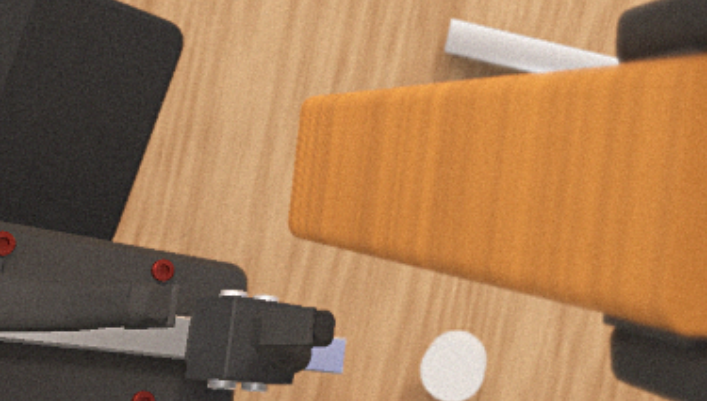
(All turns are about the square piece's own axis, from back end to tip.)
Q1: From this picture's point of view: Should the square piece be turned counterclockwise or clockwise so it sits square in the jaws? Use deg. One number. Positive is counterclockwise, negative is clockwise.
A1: 5

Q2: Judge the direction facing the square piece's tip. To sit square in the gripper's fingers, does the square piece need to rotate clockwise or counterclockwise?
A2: clockwise
